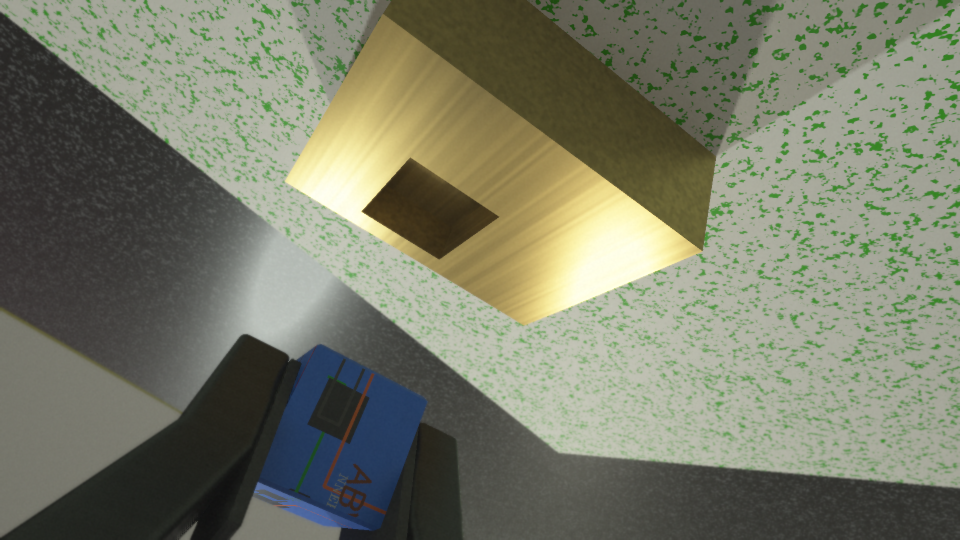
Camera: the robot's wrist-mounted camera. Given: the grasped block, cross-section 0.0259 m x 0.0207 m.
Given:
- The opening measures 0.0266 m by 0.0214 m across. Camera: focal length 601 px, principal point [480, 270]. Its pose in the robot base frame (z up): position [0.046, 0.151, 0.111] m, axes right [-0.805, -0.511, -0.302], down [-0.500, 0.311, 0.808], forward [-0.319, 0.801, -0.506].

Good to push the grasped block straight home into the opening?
Yes. It's lined up and straight, so push it straight in.
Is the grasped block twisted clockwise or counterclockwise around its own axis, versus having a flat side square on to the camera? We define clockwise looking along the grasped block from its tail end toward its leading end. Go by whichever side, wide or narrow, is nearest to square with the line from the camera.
Clockwise
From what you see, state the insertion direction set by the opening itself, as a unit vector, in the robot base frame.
[0.00, 0.00, -1.00]
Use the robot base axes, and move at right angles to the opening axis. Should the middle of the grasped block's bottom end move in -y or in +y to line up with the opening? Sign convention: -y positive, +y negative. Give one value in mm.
0
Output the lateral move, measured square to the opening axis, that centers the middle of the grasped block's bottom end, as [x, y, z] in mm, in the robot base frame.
[0.0, -0.1, 0.0]
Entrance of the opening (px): [426, 214]
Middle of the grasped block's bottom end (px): [348, 383]
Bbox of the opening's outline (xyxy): [360, 157, 499, 259]
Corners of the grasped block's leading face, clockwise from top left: [282, 371], [321, 343], [424, 397], [370, 414]
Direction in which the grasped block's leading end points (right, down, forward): [0.30, -0.81, 0.51]
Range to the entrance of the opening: 12.9 cm
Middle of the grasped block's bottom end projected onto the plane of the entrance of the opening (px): [426, 214]
